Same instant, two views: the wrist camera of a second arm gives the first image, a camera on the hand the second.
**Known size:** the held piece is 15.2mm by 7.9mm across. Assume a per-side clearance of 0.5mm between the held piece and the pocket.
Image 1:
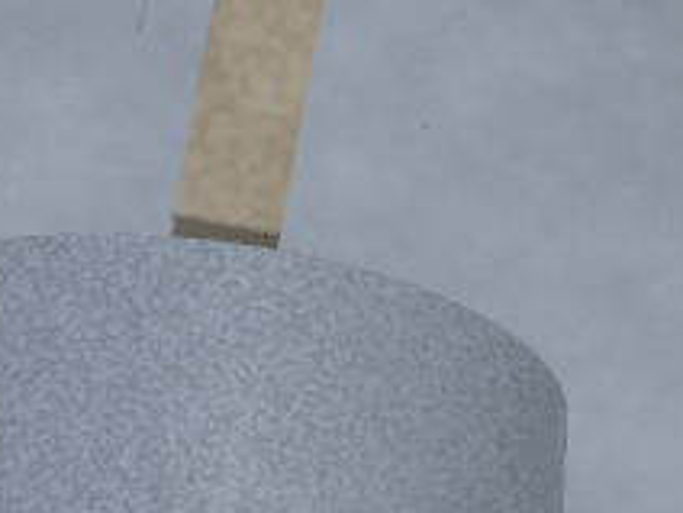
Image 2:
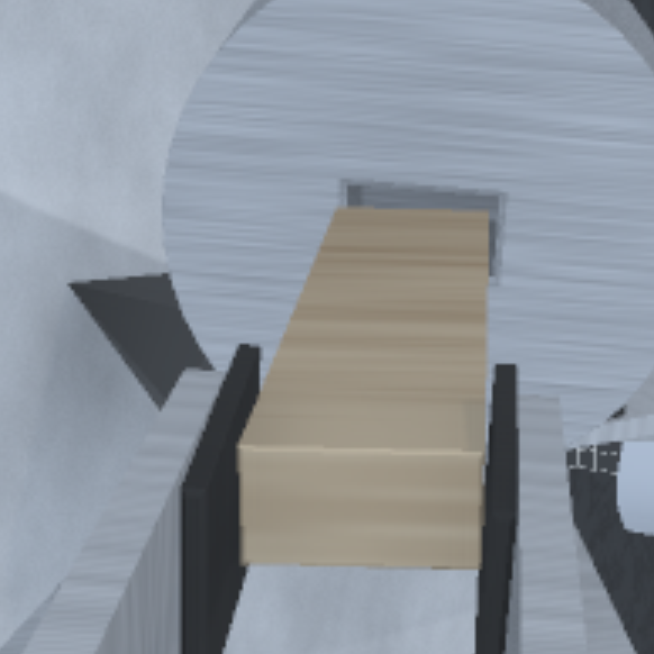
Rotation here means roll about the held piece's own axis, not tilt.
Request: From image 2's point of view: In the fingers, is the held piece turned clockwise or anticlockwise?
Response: anticlockwise
